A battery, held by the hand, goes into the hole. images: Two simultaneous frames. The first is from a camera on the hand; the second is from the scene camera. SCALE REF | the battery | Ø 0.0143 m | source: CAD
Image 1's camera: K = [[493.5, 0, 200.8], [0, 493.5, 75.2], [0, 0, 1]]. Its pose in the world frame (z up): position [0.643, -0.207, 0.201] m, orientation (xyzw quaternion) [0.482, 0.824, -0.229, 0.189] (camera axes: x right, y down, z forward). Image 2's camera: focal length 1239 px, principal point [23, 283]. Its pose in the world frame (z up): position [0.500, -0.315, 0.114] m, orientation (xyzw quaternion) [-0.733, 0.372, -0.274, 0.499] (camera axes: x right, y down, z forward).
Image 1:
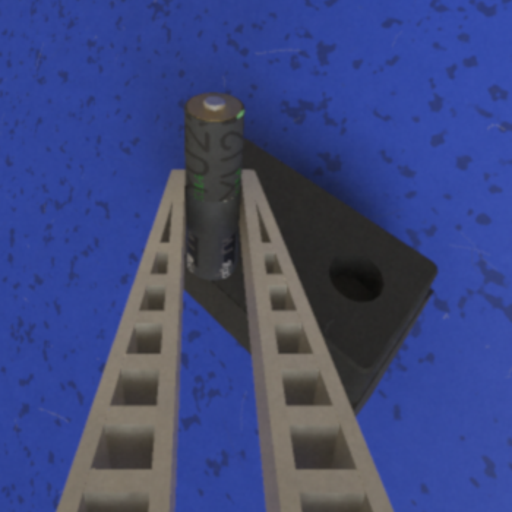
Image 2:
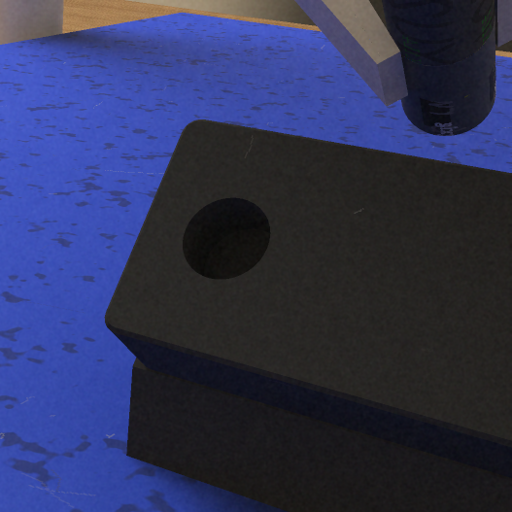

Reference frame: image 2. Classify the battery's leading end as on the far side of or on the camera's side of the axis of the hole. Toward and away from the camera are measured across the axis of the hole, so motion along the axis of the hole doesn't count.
Far side
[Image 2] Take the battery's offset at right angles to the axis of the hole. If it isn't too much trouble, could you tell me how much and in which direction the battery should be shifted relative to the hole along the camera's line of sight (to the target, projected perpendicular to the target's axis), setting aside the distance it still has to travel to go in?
3.3 mm toward the camera
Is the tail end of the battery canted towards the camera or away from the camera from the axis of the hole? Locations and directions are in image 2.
Towards
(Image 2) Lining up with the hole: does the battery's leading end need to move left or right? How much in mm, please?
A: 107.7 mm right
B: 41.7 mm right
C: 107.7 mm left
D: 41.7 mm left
D
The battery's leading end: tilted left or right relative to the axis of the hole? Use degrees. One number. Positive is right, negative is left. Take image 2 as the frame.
-1
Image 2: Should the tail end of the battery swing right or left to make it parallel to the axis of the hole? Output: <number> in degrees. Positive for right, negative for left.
-1
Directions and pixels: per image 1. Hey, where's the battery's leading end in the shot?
[211, 260]
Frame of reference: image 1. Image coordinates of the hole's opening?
[355, 276]
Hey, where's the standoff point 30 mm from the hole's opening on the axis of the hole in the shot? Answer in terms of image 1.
[379, 210]
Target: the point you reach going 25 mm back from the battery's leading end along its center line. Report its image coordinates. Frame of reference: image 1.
[213, 189]
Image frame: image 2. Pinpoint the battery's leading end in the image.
[448, 94]
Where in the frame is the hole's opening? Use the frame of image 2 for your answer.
[225, 238]
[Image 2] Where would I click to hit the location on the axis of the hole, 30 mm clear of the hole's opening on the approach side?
[169, 153]
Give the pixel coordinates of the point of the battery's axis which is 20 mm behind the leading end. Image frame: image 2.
[442, 40]
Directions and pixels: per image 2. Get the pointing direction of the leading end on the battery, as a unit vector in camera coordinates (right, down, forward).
[0.35, 0.26, 0.90]
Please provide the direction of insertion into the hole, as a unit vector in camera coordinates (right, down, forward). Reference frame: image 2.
[0.42, 0.40, 0.82]
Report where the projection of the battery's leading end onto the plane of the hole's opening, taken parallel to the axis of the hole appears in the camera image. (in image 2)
[454, 118]
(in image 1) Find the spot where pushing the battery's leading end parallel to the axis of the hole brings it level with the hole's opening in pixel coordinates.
[211, 274]
